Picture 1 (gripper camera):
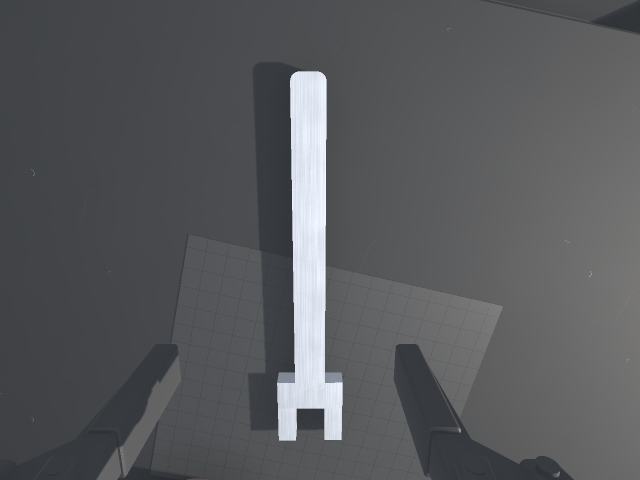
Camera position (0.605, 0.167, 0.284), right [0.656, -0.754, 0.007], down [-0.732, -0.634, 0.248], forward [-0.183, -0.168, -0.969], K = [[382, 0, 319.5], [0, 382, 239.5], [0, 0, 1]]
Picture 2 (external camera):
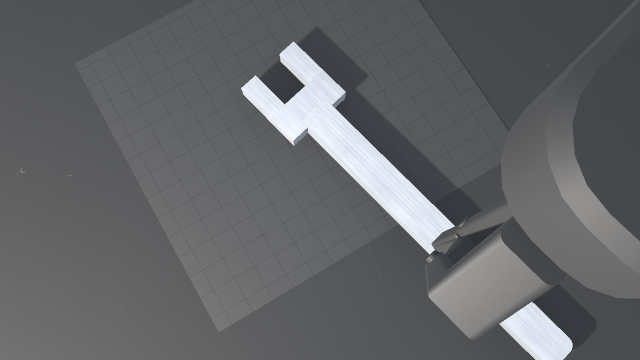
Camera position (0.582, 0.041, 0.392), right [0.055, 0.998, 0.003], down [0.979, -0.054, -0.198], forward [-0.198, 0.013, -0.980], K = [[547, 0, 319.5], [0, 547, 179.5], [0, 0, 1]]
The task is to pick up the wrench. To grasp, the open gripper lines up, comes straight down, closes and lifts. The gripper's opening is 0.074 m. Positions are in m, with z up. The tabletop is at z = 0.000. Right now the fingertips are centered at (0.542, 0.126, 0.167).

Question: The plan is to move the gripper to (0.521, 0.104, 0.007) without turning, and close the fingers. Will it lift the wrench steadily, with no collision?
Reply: Yes.

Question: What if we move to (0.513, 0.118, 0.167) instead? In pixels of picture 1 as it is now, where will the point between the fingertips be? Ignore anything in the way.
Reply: (253, 430)

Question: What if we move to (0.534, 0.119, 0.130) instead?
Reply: (294, 339)

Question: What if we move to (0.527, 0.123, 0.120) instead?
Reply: (278, 333)

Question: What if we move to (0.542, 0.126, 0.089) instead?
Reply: (298, 282)
